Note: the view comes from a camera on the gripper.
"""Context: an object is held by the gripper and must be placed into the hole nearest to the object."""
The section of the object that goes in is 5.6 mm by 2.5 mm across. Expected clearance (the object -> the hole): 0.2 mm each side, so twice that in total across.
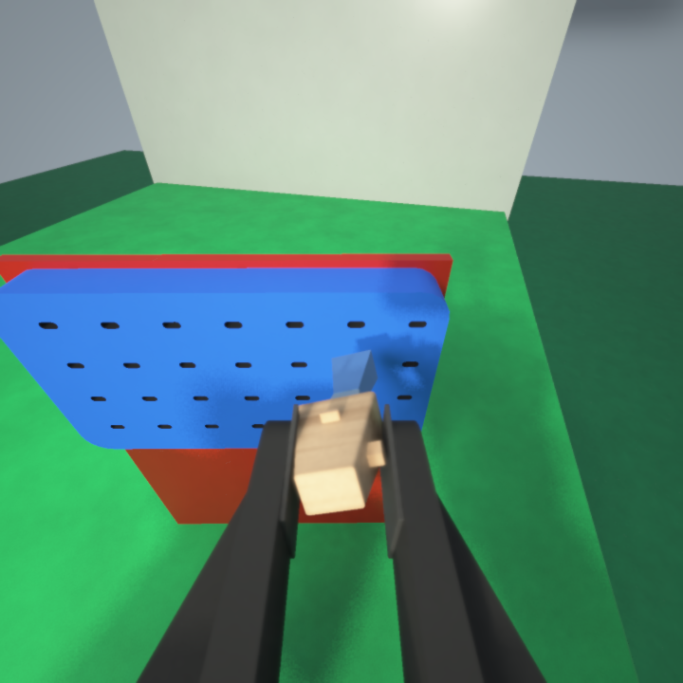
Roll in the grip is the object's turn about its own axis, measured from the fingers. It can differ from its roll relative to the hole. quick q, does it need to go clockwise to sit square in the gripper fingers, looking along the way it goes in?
yes
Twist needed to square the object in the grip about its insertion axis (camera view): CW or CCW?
CW
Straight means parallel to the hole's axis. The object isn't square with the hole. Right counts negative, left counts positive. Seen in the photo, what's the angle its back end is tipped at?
5°
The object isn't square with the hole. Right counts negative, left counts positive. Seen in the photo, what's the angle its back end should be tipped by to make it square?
-5°
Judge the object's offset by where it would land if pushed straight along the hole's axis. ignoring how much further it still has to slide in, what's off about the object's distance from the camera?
it's too far
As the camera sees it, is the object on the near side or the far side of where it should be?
the far side
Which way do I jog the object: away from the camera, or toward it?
toward
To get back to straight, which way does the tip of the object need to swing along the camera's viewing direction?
Toward the camera
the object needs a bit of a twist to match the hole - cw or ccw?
cw
